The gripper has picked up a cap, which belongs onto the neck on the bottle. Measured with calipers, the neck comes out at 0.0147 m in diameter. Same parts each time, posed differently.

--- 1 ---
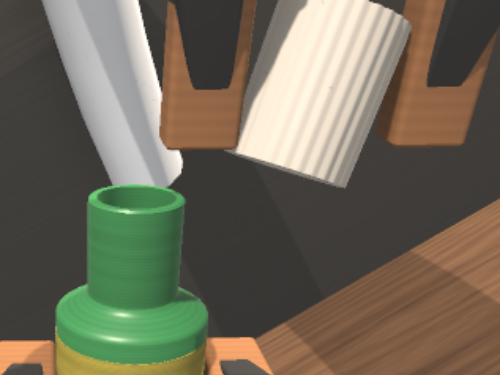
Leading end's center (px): (283, 169)
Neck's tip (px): (136, 197)
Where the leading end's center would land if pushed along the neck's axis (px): (280, 191)

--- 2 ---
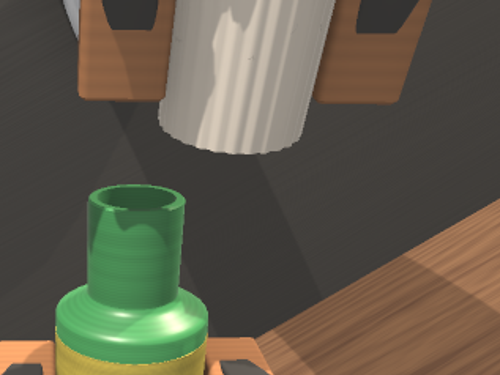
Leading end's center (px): (229, 123)
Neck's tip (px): (136, 197)
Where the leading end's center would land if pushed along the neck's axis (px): (219, 212)

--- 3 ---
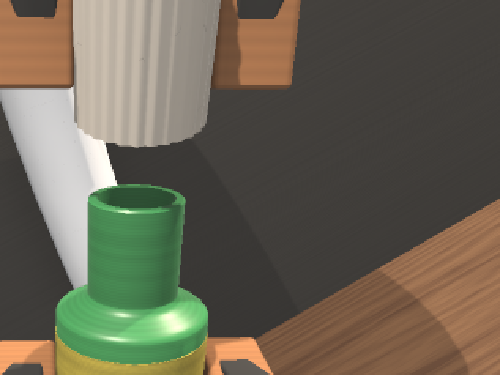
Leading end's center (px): (139, 117)
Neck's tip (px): (136, 197)
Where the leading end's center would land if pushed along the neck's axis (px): (136, 197)

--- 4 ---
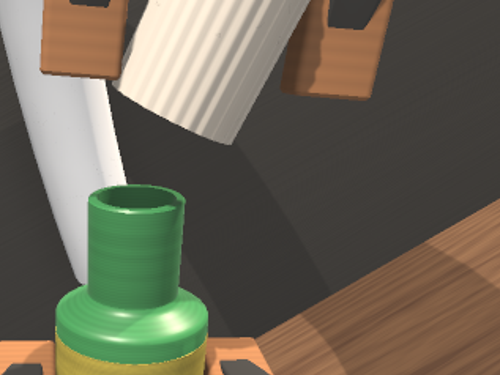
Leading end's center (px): (171, 113)
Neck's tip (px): (136, 197)
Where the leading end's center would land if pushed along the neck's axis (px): (166, 199)

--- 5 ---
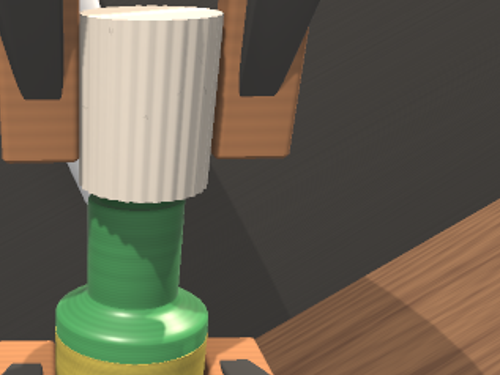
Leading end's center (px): (142, 182)
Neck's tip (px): (136, 197)
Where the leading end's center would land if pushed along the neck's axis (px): (141, 199)

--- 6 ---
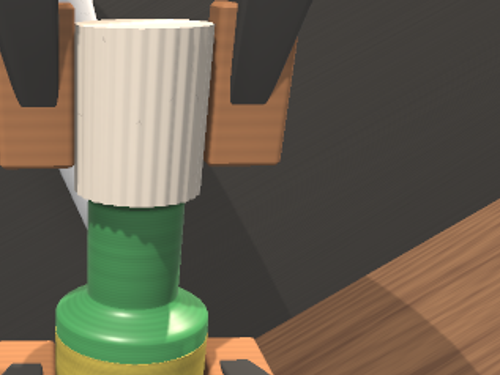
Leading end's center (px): (136, 188)
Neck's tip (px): (136, 197)
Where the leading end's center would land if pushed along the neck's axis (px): (136, 197)

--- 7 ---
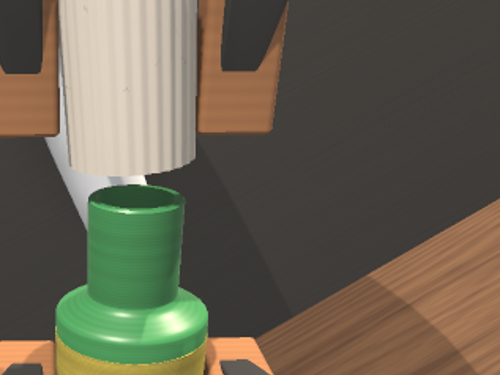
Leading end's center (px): (131, 159)
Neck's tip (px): (136, 197)
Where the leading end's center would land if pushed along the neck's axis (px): (130, 193)

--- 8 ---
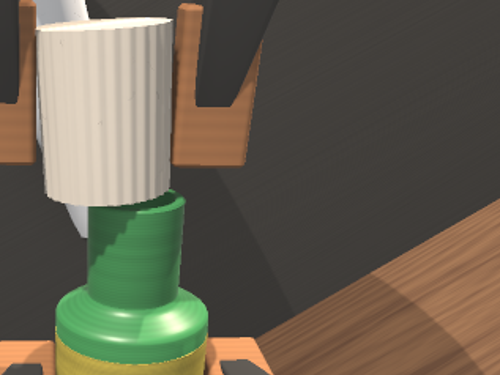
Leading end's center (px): (107, 187)
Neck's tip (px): (136, 197)
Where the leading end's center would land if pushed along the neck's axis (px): (106, 195)
